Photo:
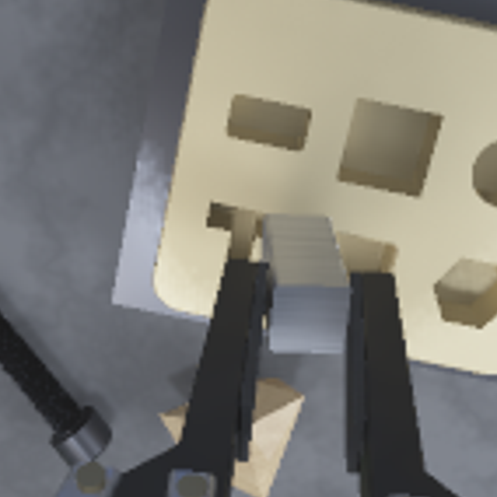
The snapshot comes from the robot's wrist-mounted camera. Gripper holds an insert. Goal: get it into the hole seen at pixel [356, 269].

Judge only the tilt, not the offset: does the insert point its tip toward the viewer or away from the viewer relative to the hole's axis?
Toward

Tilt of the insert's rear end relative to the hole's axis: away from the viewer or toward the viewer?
Away

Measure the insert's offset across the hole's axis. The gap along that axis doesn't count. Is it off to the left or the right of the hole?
left

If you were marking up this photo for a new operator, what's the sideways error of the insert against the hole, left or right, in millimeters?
Left, 13.8 mm

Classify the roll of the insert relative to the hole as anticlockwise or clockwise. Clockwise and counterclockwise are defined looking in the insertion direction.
Anticlockwise

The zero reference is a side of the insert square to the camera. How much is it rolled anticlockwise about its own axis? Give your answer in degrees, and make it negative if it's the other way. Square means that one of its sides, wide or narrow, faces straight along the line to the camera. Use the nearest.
-16

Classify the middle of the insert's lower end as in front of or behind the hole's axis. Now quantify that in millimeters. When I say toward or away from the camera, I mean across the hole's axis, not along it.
In front, 12.7 mm

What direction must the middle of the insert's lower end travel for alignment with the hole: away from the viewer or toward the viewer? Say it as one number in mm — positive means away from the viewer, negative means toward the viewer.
12.7

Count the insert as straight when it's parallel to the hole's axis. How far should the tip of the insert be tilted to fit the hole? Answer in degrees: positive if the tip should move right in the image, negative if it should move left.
+3°

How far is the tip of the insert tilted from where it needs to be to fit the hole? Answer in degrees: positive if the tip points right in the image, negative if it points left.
-3°

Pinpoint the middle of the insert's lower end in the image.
(294, 244)

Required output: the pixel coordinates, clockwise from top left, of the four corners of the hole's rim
(332, 233), (396, 246), (380, 305), (317, 292)

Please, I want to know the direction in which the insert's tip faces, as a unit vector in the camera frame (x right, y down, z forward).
[-0.03, -0.38, 0.92]

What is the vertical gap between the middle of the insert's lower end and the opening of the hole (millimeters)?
9.3 mm

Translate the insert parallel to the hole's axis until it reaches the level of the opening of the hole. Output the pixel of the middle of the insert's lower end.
(293, 231)

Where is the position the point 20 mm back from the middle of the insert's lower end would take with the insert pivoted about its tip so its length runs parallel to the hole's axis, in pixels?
(296, 278)
